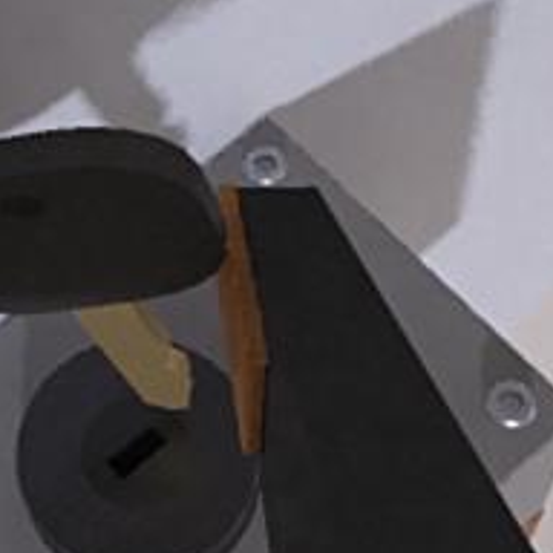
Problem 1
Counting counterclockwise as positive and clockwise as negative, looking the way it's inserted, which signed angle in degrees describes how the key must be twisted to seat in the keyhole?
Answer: 37.1°
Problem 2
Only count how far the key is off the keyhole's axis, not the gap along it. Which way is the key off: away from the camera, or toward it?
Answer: away
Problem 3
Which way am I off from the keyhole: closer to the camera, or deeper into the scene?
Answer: Deeper into the scene.
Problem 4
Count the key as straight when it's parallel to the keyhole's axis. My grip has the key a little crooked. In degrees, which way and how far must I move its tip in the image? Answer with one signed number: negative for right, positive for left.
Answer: 10.8°
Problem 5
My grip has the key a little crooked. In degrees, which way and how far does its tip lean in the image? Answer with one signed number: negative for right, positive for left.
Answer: -10.8°
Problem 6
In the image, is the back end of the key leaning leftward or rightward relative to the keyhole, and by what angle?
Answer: Leftward, 10.8°
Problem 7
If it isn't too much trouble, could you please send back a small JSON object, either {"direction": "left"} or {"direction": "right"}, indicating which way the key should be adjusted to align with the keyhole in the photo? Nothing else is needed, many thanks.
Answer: {"direction": "left"}
